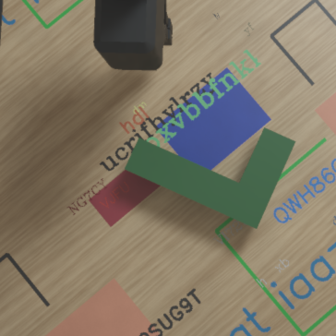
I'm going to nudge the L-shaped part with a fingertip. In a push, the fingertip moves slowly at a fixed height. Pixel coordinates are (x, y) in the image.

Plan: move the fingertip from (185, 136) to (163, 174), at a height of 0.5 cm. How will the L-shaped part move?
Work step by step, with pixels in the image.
In the image, it goes mostly down.
The center of mass is at (218, 177).
The push's line passes left of the center of mass.
Pushing down, left of the center of mass, turns it counterclockwise.
Answer: It slides, and turns counterclockwise by about 25° (seen from above).
